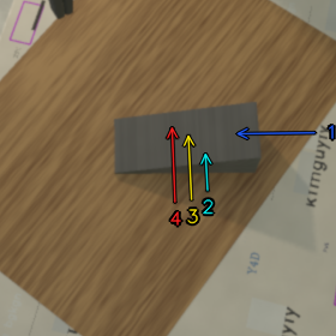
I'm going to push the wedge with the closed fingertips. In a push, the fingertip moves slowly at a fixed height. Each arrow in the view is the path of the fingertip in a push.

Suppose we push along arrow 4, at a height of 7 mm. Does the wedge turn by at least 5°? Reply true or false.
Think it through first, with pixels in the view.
The push goes from (175, 202) to (172, 128).
In the view, it goes mostly up.
The center of mass is at (204, 140).
The push's line passes left of the center of mass.
Pushing up, left of the center of mass, turns it clockwise.
Answer: true
